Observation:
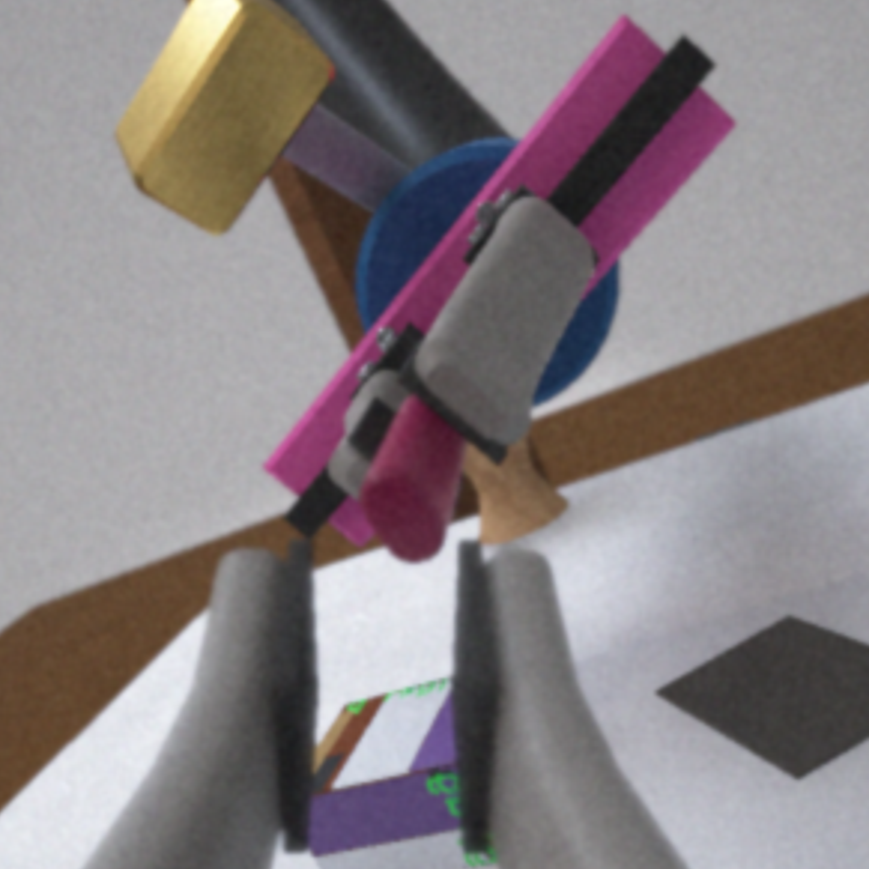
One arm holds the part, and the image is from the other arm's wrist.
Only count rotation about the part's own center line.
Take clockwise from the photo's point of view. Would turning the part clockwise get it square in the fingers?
No
